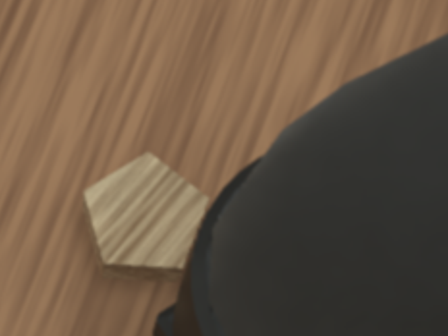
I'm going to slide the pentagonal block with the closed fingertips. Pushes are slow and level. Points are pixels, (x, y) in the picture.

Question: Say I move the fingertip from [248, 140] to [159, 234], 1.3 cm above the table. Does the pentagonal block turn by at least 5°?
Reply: Yes.
